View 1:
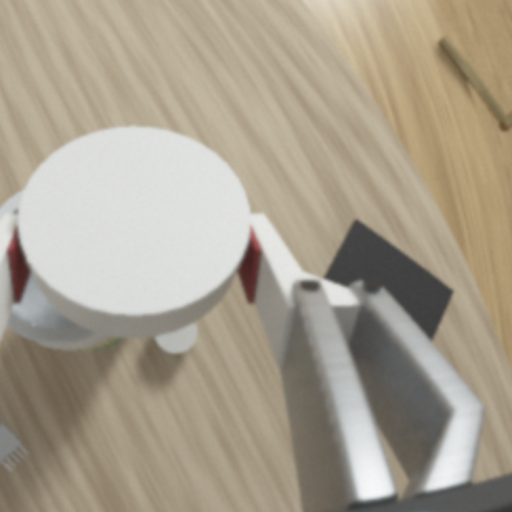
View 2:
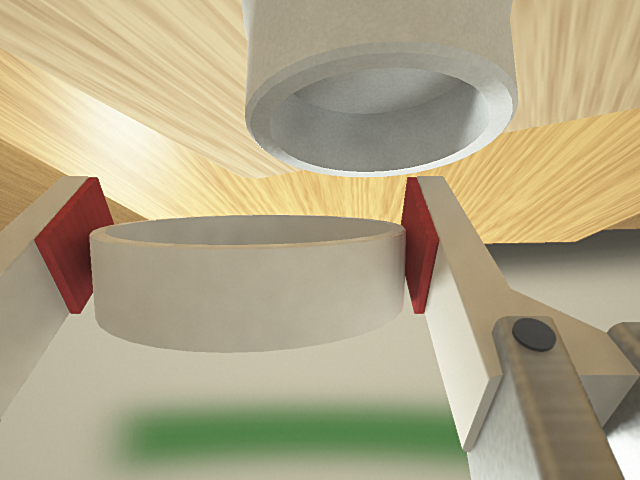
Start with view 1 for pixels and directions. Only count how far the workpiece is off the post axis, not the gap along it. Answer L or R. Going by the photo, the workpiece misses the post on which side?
R
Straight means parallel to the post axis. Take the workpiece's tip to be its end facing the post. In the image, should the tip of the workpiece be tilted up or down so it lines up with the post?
up
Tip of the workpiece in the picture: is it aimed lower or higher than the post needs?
lower
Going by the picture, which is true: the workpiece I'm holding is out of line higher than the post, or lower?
higher
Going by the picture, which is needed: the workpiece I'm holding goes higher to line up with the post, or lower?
lower
